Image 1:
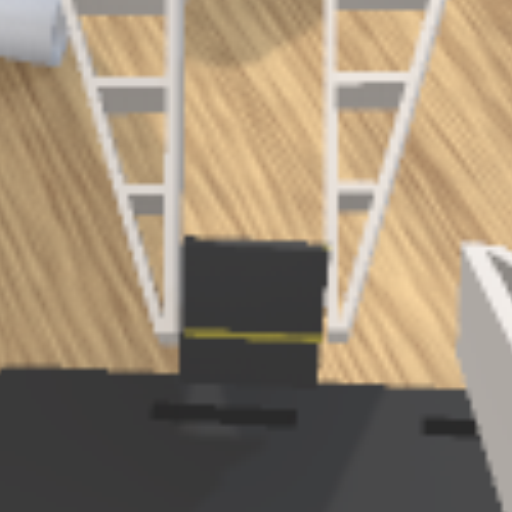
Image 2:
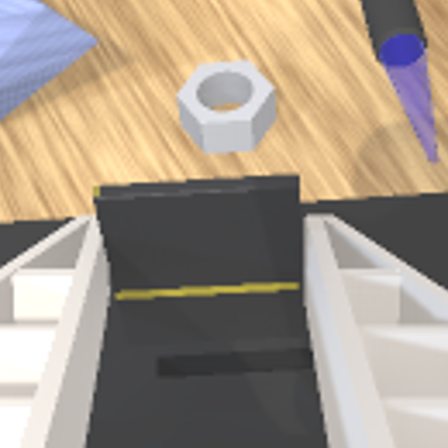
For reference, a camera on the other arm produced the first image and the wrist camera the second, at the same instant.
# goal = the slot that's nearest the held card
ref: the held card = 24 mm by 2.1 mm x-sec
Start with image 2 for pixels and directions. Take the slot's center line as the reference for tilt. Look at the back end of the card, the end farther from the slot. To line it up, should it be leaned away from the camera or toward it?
Away
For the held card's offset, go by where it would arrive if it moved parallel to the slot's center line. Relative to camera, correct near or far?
Far
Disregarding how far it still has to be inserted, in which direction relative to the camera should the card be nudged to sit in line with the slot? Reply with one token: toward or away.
away
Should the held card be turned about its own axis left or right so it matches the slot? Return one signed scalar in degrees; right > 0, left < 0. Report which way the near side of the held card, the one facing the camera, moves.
0.0
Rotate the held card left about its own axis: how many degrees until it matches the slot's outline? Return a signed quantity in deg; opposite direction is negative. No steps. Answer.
0.0
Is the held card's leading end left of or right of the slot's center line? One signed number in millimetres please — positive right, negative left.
-3.8
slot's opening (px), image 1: (224, 415)
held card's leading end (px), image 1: (247, 382)
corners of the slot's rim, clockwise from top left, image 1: (152, 402), (297, 410), (297, 427), (151, 419)
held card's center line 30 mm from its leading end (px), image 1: (256, 252)
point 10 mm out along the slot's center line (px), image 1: (227, 381)
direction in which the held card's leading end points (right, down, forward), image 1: [-0.03, 0.73, 0.68]
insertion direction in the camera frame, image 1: [-0.04, 0.63, 0.78]
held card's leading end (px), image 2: (216, 335)
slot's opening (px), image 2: (248, 361)
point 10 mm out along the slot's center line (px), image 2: (242, 313)
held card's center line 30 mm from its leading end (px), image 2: (197, 196)
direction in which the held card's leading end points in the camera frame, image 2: [0.08, 0.58, 0.81]
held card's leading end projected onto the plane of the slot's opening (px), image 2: (222, 372)
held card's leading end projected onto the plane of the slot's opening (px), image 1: (245, 408)
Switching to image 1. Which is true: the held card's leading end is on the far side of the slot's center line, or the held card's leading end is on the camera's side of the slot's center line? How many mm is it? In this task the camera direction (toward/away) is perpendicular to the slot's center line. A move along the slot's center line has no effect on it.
far side, 1.7 mm
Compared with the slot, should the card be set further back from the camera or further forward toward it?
Further forward
